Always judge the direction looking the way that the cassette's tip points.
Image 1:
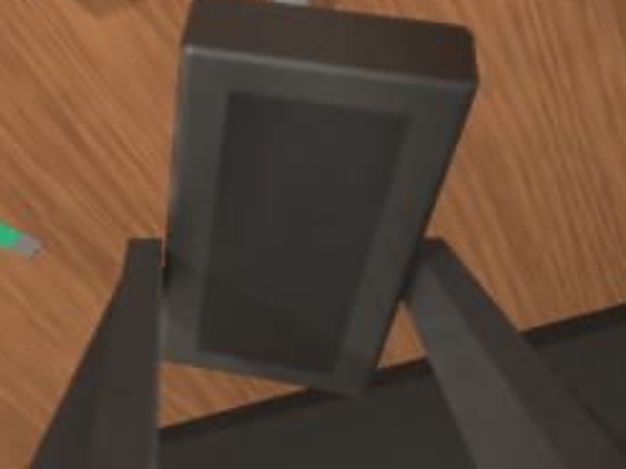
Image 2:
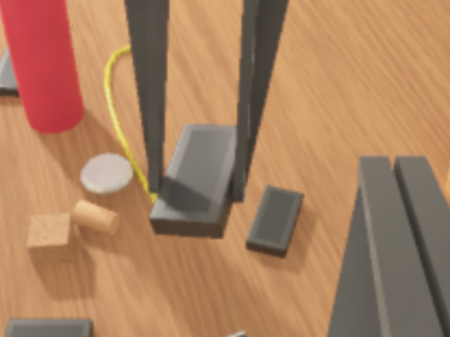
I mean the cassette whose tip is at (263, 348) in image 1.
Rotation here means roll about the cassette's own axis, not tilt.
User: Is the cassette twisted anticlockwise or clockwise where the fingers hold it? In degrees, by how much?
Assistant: 9.3 degrees clockwise
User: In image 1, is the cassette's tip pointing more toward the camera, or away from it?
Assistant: Away
